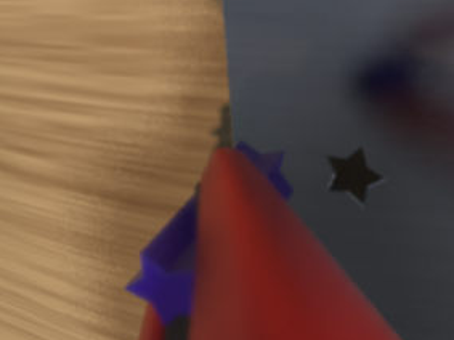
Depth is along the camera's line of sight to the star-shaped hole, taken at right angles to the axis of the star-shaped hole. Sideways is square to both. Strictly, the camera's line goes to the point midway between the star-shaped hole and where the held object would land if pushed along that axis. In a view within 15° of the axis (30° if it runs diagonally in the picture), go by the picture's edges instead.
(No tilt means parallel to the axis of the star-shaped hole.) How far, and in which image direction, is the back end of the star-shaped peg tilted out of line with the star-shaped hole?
9° to the right
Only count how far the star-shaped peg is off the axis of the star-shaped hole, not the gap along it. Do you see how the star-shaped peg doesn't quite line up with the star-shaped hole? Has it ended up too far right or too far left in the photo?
It's ended up too far left.
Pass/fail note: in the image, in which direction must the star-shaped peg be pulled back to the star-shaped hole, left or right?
Right
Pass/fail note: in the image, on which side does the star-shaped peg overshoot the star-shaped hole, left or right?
Left
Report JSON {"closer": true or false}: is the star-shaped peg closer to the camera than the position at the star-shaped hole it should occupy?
{"closer": true}
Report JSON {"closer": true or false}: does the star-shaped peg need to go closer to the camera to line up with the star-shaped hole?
{"closer": false}
